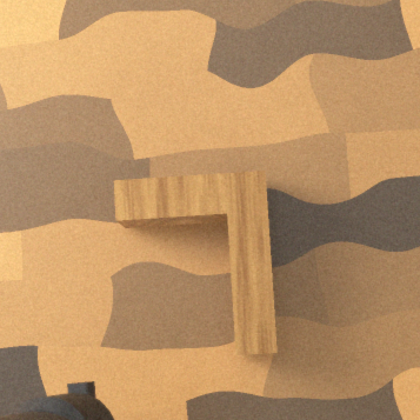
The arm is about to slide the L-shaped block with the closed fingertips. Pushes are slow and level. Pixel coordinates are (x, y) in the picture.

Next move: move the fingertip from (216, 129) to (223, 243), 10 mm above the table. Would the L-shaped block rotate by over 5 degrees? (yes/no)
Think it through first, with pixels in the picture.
In the picture, it goes mostly down.
The center of mass is at (221, 240).
The push's line passes through the center of mass.
Pushing down, through the center of mass, slides it with almost no turn.
Answer: no
